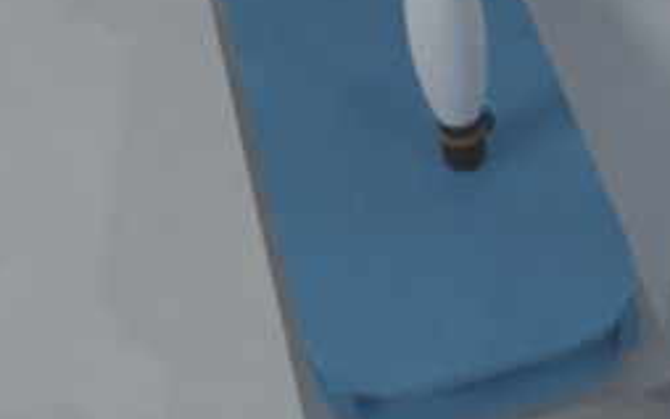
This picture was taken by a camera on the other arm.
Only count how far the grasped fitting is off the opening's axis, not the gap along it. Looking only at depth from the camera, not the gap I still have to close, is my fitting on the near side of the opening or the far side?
It's on the near side.
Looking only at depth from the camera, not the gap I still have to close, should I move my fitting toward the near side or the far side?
Toward the far side.
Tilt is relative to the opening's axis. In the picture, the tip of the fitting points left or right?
right
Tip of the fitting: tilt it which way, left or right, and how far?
2.1° to the left
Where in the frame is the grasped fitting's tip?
[465, 156]
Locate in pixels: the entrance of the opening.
[471, 117]
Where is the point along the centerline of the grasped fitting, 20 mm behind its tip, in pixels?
[452, 68]
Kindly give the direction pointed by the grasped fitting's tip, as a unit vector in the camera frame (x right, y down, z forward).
[0.08, 0.68, 0.73]
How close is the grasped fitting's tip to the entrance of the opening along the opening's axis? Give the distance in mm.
1 mm
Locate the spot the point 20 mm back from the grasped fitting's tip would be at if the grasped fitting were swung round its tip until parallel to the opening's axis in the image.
[457, 67]
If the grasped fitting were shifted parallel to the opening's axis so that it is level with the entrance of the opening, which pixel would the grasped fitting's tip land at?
[465, 160]
